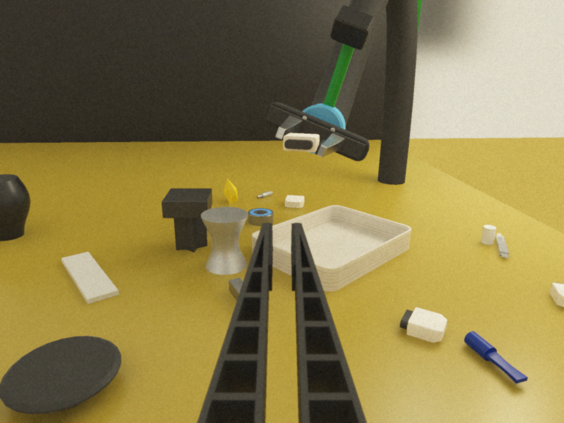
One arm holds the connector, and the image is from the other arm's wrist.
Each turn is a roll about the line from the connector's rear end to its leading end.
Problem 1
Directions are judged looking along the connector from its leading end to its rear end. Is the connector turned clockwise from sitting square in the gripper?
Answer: no
